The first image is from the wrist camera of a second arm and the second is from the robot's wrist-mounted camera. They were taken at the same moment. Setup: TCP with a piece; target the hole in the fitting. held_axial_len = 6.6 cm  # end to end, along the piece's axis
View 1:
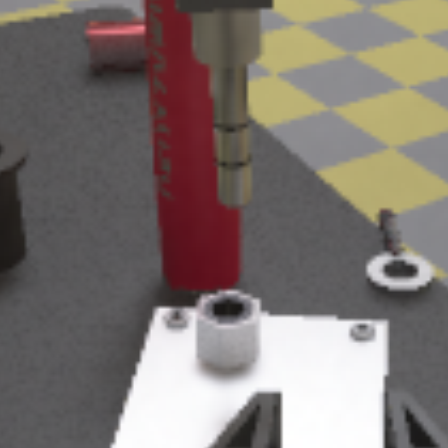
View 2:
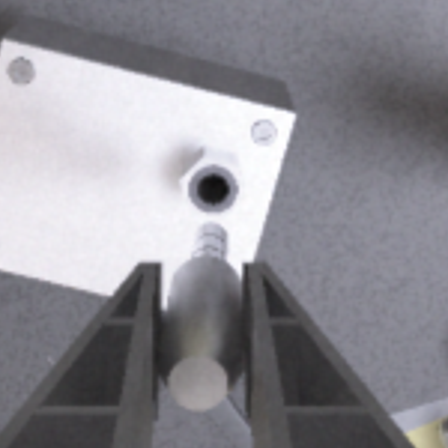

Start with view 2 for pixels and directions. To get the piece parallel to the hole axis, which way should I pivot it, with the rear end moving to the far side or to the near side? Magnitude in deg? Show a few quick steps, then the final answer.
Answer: If it were straight, the piece would be seen about 19° from end-on
It's seen about 17° from end-on
Its rear end leans 19 - 17 = 2° to the near side, so its tip points to the far side
Final answer: 2° to the far side
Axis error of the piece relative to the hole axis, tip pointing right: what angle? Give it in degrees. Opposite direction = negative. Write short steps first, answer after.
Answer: Tip at x=211, y=236
50 mm back along its center line: x=202, y=337
If it were straight, that would be at x=213, y=349
The difference has a component of 11.1 px left
At about 6.98 px/mm, that's 11.1 / 6.98 = 1.6 mm
Its rear end leans asin(1.6 / 50) = 2° that way, so its tip points right
Final answer: 2
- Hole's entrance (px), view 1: x=228, y=309
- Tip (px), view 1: x=235, y=201
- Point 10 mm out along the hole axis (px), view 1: x=227, y=266
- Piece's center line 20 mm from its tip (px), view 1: x=230, y=105
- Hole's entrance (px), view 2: x=213, y=189
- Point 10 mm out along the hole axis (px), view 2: x=213, y=203
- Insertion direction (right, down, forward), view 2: [0.00, -0.32, 0.95]
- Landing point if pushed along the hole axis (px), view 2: x=210, y=197
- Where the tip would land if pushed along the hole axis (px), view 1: x=237, y=309
